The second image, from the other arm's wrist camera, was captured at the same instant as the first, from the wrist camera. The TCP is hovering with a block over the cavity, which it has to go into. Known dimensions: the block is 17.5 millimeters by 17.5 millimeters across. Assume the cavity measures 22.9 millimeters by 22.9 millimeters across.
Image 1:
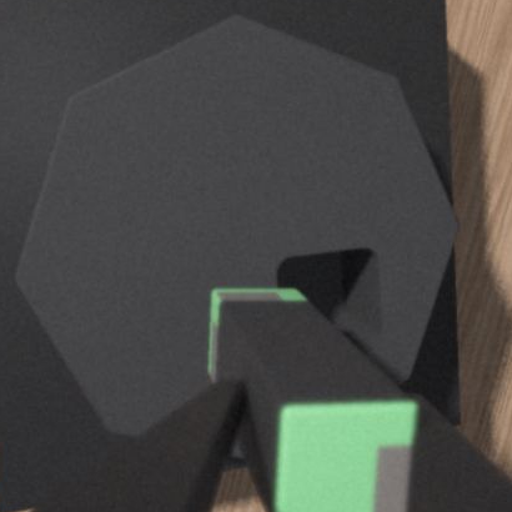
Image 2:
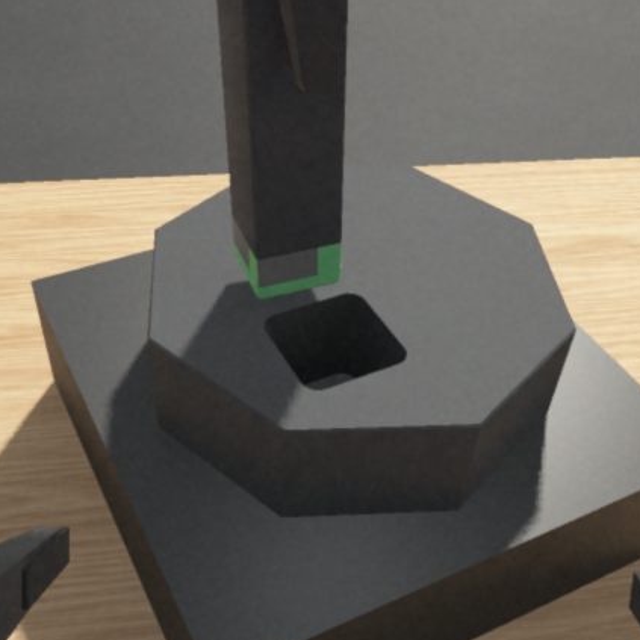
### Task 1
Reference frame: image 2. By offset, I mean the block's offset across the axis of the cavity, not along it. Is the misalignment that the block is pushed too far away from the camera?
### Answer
Yes
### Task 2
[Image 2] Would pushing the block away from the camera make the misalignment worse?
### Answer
Yes
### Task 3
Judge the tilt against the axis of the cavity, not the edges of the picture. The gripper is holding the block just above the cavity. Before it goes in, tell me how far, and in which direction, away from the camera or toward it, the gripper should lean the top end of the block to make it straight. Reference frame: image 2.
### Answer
2 degrees, toward the camera
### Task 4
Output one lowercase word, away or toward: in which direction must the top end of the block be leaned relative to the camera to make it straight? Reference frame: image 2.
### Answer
toward
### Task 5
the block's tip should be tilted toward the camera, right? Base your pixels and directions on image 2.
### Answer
no
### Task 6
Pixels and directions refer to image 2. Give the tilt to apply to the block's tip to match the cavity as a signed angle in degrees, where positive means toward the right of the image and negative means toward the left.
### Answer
-3°
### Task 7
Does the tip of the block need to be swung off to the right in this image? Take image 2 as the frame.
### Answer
No.
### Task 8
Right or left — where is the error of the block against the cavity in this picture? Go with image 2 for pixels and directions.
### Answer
Left
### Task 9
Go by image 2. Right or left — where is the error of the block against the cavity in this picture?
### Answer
Left
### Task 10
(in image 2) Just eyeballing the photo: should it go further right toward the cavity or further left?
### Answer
It should go further right.
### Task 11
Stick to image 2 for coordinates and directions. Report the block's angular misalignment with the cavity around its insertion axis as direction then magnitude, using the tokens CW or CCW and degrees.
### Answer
CW 7
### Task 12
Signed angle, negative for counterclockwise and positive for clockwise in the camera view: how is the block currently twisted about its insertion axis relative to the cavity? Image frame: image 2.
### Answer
7°
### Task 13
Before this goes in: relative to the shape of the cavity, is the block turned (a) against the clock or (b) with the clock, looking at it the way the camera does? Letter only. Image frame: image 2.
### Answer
b
